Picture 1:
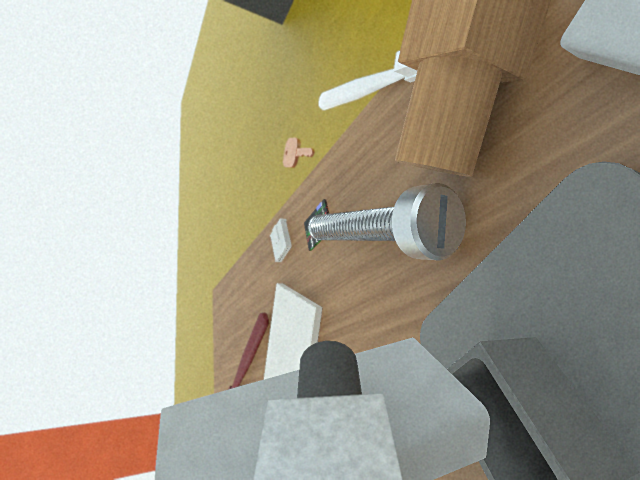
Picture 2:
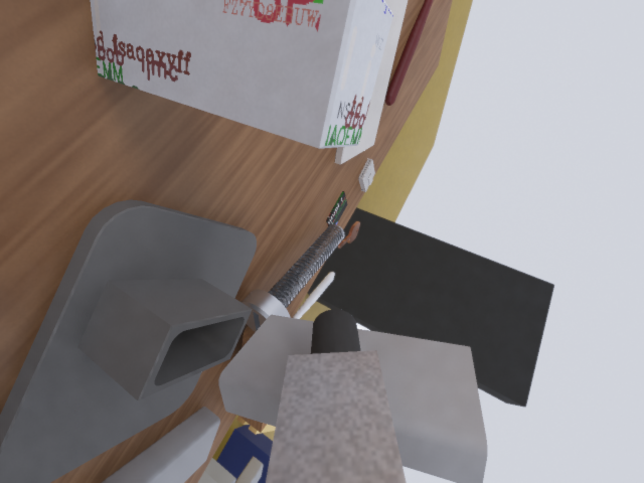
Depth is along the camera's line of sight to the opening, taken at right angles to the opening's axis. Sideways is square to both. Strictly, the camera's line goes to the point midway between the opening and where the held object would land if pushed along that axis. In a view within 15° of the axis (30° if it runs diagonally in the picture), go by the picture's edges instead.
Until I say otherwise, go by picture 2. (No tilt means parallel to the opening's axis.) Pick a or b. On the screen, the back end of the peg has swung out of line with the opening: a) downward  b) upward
b
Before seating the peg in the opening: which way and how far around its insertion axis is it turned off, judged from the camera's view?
counterclockwise 28.4°
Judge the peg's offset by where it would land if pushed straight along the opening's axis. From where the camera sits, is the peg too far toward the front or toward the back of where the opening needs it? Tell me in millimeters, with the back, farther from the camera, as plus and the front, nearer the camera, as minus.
+10 mm
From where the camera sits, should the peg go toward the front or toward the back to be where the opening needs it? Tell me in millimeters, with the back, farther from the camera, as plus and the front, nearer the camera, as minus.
-10 mm
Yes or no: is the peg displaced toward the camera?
No
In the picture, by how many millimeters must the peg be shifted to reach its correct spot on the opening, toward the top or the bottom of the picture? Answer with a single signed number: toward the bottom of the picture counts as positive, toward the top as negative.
+5 mm
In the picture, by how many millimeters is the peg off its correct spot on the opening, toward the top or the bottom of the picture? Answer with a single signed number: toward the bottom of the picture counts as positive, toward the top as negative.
-5 mm
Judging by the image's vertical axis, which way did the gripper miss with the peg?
Up
